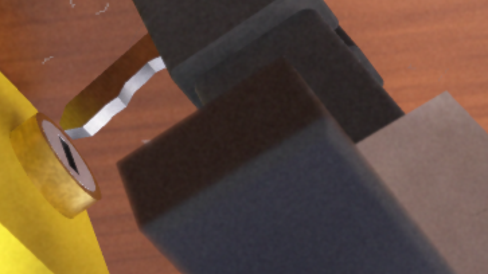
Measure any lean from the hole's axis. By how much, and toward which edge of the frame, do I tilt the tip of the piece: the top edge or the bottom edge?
6° toward the top edge
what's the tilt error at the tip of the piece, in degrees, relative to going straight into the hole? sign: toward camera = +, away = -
+8°
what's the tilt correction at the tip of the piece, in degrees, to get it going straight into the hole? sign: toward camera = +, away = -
-8°
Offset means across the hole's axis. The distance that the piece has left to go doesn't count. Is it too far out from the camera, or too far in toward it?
Too far in toward the camera, 3 mm.
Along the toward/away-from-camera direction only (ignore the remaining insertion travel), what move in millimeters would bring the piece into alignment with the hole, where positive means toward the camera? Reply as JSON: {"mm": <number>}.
{"mm": -3}
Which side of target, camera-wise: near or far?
Near.
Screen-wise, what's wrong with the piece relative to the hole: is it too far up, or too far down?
It's too far up on the screen.
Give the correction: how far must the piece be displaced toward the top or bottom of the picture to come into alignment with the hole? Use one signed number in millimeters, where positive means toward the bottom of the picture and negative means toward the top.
+4 mm
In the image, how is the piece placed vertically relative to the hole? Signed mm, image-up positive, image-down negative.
+4 mm
